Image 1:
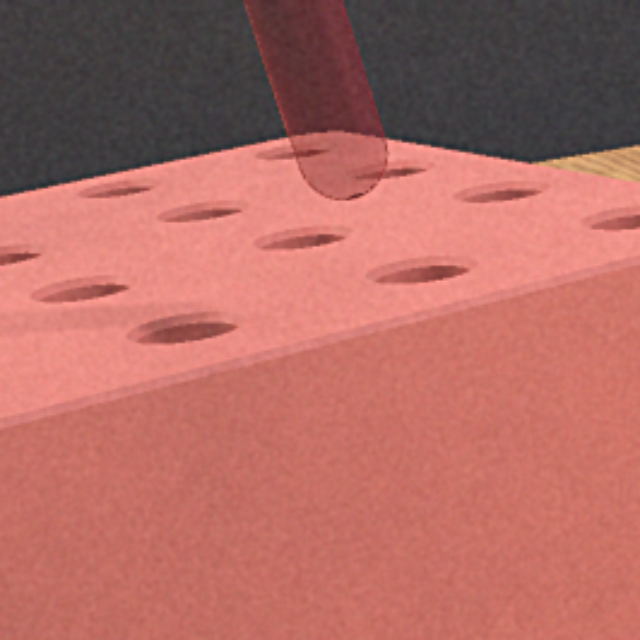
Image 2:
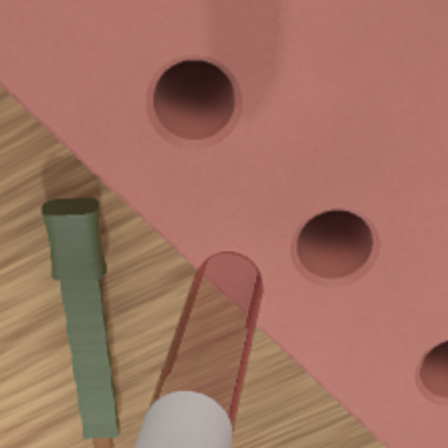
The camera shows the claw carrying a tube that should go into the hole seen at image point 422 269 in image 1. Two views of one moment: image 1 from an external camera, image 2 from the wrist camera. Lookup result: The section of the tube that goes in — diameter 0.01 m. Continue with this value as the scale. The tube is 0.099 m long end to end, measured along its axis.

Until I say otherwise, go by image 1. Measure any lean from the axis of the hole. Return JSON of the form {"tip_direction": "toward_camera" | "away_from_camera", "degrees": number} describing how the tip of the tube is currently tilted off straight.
{"tip_direction": "away_from_camera", "degrees": 4}

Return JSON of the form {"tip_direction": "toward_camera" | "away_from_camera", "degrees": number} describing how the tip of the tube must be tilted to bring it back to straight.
{"tip_direction": "toward_camera", "degrees": 4}

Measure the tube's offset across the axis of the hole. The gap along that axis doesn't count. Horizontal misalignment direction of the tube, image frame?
left

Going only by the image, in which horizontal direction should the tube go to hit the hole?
Rightward

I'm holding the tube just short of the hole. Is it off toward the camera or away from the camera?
It's off toward the camera.

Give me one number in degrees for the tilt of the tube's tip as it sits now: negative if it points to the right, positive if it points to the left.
-11°
